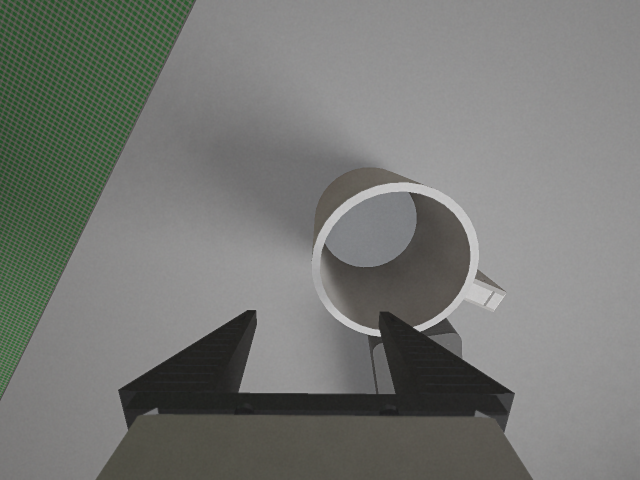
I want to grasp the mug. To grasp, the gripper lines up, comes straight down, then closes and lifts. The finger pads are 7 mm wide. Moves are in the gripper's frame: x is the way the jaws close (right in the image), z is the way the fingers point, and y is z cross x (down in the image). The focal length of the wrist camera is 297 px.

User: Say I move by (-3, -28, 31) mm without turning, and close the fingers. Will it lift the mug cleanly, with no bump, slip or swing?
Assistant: Yes.

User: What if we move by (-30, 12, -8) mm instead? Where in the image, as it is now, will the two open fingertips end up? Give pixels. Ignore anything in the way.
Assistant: (179, 352) and (306, 353)

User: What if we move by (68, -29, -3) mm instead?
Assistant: (427, 258) and (561, 260)

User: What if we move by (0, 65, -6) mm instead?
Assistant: (261, 443) and (371, 444)

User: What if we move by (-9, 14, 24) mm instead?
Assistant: (250, 314) and (350, 315)
